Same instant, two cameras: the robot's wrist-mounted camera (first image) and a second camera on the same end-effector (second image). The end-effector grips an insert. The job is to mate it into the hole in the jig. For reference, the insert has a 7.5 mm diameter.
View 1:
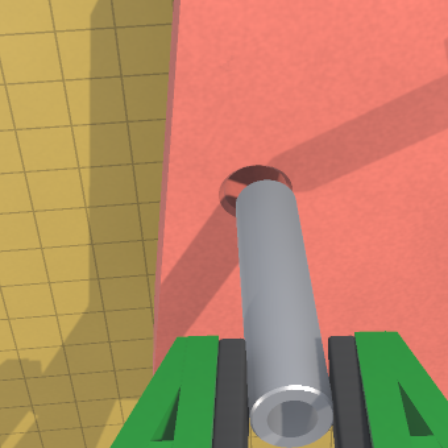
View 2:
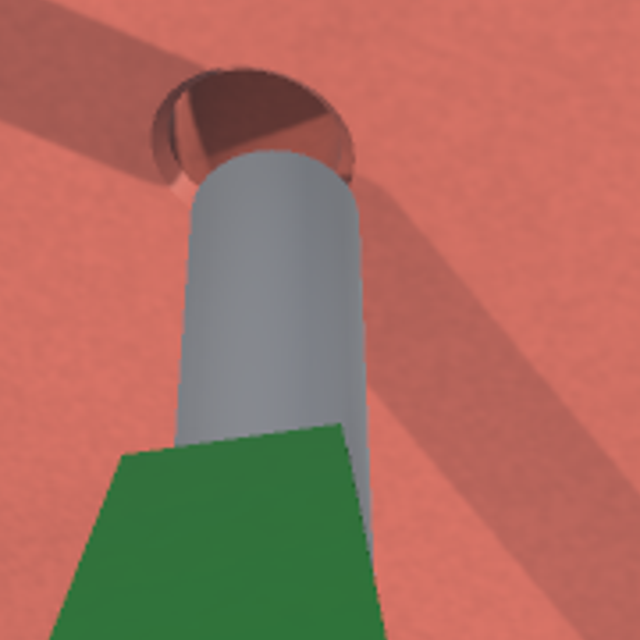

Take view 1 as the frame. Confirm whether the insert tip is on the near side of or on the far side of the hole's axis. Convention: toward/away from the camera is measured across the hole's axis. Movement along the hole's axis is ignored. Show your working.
View 1: tip at (266,205), hole at (255,193)
View 2: tip at (274,219), hole at (252,150)
Let g be the gap along the axis, d the offset away from view 1's camera, and s the offset to the right in view 1
s ≈ 1.1 mm
In view 1 it looks 1.6 mm out along the axis: 0.7 g + 0.72 d - 0.01 s = 1.6
In view 2 it looks 1.7 mm across the axis (right is positive): -0.91 d + 0.41 s = 1.7
Solving: g = 3.7 mm, d = -1.4 mm
Answer: near side

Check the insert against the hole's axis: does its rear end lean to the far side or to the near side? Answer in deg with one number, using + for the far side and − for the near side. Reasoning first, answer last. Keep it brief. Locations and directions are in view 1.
Tip at (266,205)
20 mm back along its center line: (281,332)
If it were straight, that would be at (286,350)
The difference has a component of 17.2 px to the near side
At about 6.48 px/mm, that's 17.2 / 6.48 = 2.7 mm
Its rear end leans asin(2.7 / 20) = 8° that way, so its tip points to the far side
Answer: -8

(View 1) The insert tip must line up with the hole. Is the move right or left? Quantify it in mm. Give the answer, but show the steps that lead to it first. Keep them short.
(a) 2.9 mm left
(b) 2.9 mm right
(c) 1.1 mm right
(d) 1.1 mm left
Tip at (266,205), hole at (255,193)
Gap along the axis ≈ 3.7 mm
Pushed straight in, it lands at (263,184)
Its miss has a component of 8.4 px right
Scale that way ≈ 7.89 px/mm
Offset = 8.4 / 7.89 = 1.1 mm
Answer: d
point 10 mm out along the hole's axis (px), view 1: (263,254)
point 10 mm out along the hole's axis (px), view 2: (217,302)
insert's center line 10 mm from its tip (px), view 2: (272,377)
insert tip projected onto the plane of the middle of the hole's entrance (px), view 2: (285,166)
